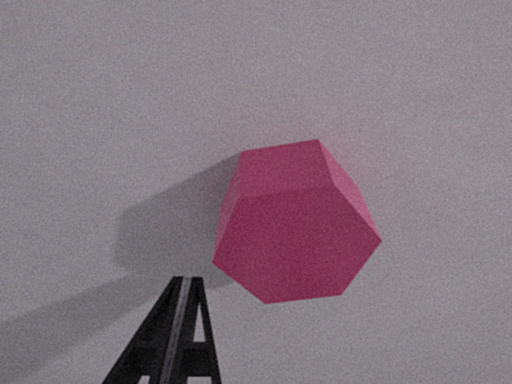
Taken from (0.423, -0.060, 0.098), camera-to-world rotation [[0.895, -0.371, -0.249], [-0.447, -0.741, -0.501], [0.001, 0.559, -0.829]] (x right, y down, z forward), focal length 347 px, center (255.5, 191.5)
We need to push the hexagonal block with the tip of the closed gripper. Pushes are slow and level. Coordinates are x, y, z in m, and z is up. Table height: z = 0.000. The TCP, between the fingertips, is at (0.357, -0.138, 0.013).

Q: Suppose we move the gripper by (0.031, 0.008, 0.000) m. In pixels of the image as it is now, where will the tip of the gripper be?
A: (255, 244)

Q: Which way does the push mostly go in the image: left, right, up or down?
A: right

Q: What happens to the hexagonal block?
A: It slides along with almost no turn.
